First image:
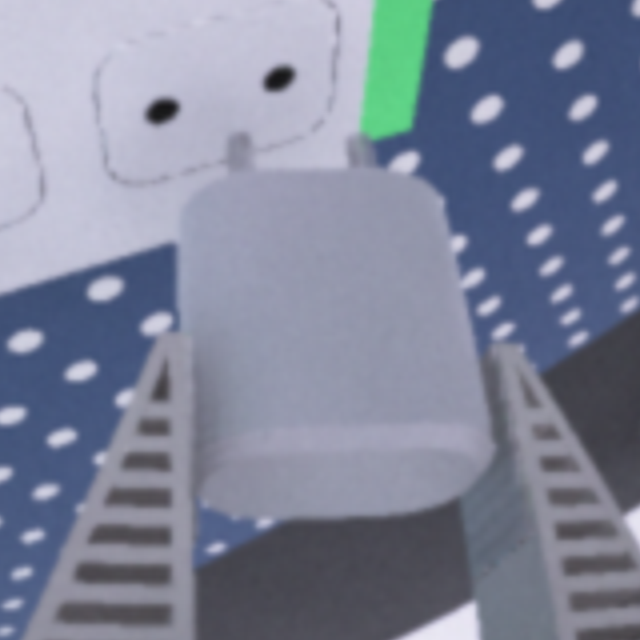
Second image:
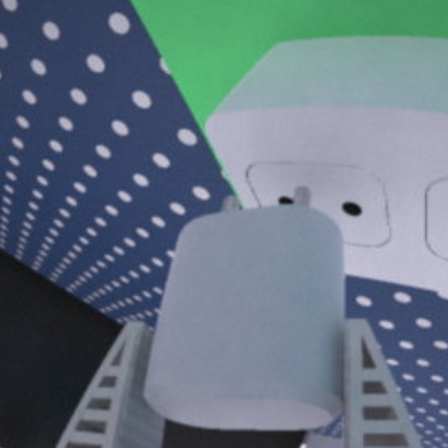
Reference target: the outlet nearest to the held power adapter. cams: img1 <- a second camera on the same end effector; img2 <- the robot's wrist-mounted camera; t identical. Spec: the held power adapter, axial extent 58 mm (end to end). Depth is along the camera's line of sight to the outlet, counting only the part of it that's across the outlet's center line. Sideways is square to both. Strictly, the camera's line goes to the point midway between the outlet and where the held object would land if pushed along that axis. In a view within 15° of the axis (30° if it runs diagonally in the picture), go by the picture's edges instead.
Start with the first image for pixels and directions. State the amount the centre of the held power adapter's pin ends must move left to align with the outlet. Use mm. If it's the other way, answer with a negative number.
6.9

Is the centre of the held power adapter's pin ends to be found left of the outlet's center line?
no

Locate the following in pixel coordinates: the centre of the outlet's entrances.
[221, 94]

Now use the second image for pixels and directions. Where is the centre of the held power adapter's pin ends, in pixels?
[266, 195]

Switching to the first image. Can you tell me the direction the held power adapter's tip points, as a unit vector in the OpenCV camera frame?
[0.03, -0.80, 0.60]

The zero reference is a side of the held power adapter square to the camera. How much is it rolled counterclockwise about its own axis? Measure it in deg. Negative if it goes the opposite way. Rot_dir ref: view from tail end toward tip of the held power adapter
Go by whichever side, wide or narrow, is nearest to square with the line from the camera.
-12

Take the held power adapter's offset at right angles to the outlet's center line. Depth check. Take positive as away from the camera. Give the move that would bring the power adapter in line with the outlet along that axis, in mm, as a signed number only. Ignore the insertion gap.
-11.9

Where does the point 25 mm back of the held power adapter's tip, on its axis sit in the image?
[317, 268]

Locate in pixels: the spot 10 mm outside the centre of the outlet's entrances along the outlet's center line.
[246, 139]

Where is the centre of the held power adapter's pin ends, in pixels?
[298, 139]

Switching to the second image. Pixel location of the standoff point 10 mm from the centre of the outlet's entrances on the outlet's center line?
[306, 232]

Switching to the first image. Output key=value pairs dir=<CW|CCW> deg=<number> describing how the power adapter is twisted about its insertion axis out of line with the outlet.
dir=CW deg=4

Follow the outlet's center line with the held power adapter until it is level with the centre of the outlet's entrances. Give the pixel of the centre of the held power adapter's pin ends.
[284, 115]

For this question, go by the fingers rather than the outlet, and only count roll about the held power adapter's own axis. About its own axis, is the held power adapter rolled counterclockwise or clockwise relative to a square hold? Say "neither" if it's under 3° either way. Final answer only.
counterclockwise

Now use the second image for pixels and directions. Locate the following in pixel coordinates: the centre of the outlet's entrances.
[318, 205]

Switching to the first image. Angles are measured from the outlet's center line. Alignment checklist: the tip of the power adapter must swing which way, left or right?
left

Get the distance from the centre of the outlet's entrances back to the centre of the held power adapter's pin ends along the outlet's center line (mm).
5.5

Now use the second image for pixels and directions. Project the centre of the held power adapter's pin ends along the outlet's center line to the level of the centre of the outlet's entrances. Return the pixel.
[274, 181]
